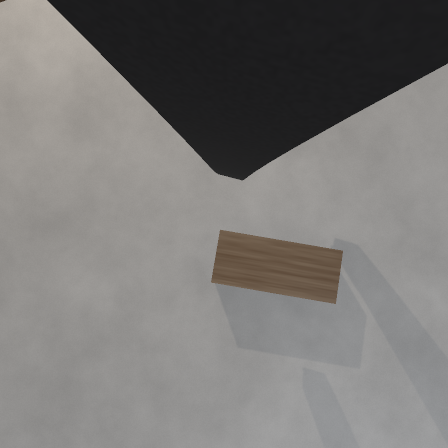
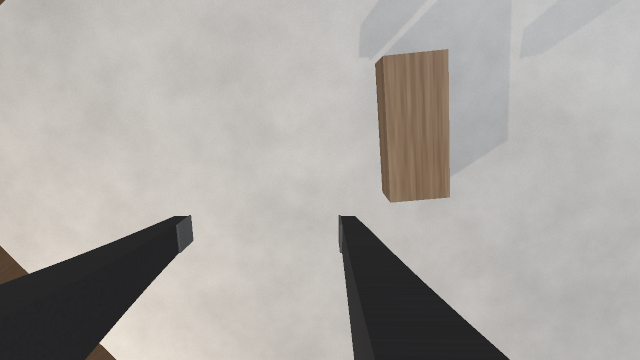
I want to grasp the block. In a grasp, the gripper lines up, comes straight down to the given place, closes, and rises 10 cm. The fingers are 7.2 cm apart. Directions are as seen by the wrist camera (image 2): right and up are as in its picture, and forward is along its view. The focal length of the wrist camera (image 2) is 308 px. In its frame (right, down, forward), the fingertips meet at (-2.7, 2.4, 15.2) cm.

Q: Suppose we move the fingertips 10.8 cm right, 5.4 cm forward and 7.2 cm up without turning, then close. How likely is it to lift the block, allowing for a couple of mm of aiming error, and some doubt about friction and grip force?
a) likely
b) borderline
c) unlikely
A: c

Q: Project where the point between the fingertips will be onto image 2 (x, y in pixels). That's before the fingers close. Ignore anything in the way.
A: (440, 106)

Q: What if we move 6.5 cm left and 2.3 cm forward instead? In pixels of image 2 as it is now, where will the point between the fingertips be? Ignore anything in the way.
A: (157, 221)

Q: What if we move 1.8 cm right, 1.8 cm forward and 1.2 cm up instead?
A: (303, 201)

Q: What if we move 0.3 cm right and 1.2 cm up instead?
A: (271, 203)

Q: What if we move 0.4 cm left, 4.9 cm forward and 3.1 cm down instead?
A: (272, 264)

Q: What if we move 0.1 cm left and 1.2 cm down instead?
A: (263, 252)

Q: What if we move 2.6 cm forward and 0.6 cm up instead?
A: (273, 209)

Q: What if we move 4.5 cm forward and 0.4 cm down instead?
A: (277, 223)

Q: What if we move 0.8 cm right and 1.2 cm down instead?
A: (281, 251)
